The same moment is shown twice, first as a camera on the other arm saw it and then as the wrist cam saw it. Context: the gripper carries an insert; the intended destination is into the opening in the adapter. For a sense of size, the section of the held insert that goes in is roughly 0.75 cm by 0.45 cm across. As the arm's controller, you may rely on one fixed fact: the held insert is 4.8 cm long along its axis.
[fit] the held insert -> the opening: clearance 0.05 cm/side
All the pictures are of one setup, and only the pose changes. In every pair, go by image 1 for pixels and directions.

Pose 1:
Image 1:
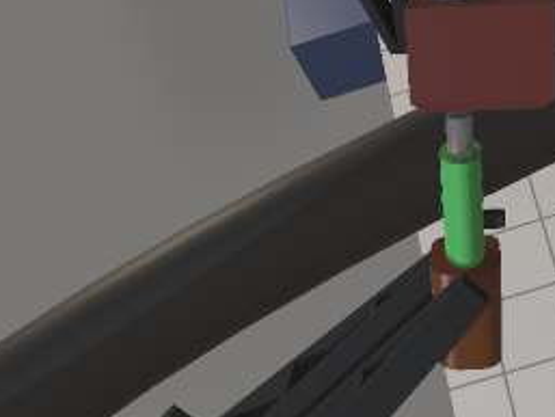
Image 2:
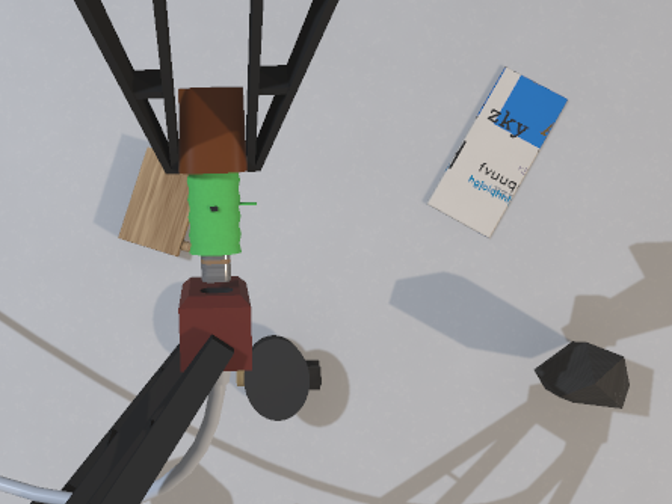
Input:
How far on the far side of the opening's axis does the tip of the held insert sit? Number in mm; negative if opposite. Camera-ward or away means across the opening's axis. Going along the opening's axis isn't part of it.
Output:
0

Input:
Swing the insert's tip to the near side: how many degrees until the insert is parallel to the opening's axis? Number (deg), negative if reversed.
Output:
0

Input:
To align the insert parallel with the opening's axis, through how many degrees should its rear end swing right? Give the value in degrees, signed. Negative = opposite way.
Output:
0

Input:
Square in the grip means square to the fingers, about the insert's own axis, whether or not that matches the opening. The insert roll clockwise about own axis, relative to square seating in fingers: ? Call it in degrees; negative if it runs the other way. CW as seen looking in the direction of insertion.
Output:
0

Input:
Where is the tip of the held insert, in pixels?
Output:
(458, 112)

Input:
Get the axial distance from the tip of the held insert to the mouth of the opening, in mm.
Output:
3

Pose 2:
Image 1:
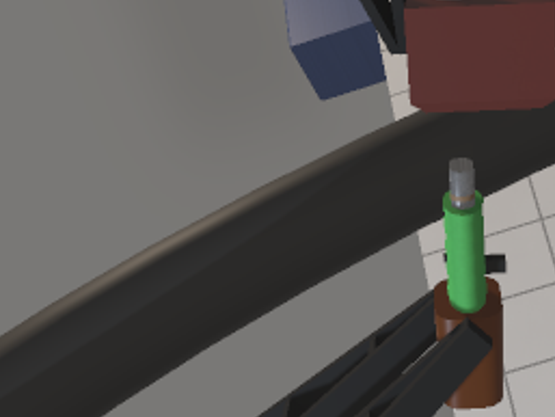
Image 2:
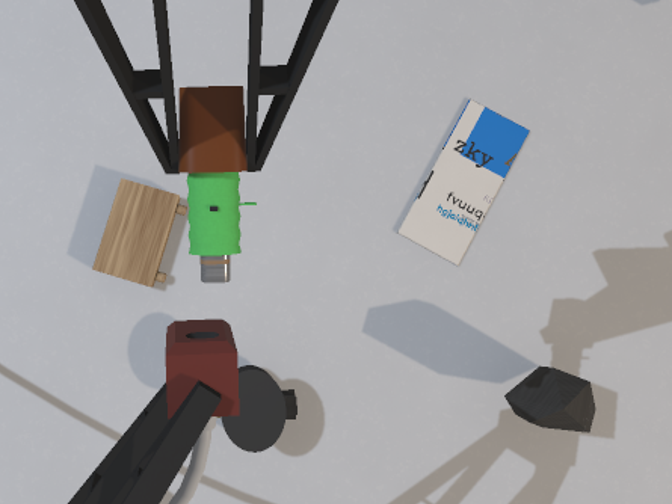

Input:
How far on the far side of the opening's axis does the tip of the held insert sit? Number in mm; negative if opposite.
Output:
4

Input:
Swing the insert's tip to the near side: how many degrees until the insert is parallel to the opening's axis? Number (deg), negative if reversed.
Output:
0

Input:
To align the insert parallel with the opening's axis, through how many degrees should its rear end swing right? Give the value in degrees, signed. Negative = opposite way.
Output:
0

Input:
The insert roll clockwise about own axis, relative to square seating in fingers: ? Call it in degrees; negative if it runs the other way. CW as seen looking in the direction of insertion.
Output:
0

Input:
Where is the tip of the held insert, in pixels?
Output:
(461, 165)

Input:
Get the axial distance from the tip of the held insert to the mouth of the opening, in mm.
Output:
14

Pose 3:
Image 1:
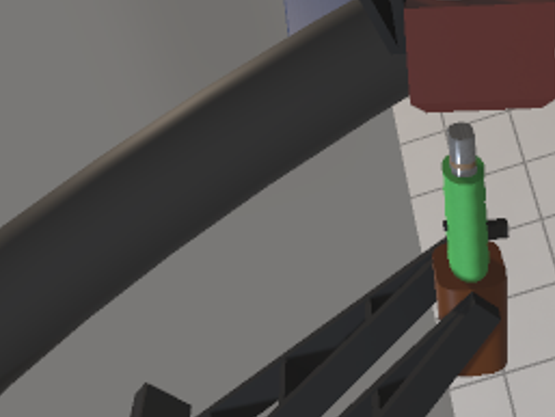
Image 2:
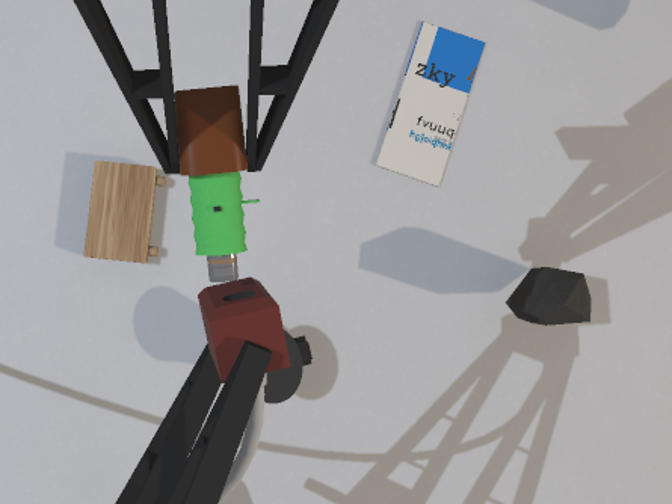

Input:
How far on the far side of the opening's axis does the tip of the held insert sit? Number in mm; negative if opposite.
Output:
-3

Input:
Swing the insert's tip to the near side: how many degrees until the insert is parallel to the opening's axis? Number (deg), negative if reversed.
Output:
-6

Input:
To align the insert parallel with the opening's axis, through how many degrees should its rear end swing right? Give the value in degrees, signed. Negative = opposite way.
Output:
0

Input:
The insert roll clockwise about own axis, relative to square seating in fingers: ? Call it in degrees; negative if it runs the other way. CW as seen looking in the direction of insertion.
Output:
0

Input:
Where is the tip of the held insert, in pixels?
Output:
(461, 131)

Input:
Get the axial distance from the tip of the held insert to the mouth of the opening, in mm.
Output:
5
